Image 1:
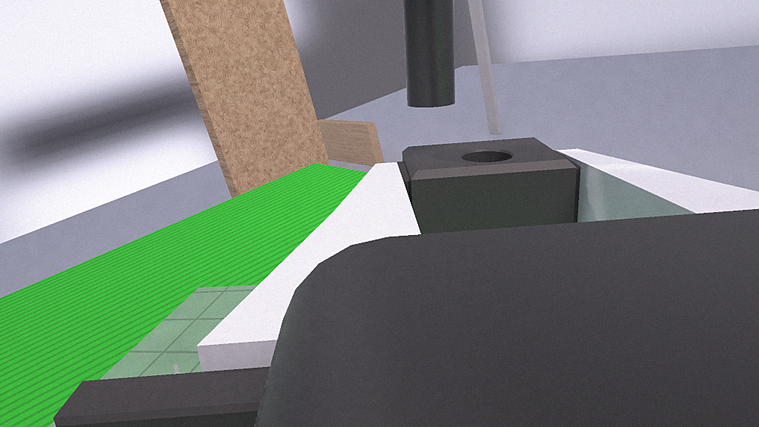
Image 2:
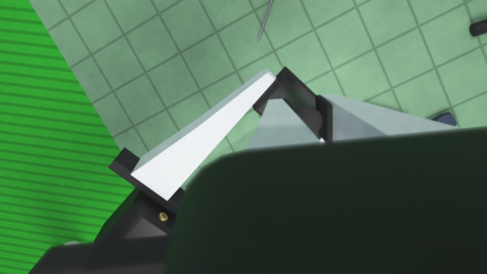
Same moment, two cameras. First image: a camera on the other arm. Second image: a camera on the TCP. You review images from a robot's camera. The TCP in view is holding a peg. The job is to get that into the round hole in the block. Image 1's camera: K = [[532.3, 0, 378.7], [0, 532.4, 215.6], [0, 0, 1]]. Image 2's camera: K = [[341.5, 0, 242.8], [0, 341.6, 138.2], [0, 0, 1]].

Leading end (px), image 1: [431, 103]
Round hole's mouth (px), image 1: [486, 155]
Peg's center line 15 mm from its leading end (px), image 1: [429, 36]
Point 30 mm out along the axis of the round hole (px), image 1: [486, 17]
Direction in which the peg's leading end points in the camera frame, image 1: [0.06, 0.94, 0.34]
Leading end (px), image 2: [290, 100]
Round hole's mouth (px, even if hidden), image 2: [293, 119]
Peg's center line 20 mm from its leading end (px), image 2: [298, 111]
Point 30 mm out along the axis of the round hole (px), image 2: [305, 139]
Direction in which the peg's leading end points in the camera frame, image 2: [-0.05, -0.34, 0.94]
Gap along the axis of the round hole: 11.7 mm
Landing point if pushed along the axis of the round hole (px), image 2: [286, 94]
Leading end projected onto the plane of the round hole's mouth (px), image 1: [432, 152]

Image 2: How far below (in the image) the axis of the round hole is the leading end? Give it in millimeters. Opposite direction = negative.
-12.8

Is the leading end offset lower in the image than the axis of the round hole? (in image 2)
No

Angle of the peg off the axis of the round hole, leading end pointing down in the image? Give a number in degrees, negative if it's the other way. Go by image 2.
0
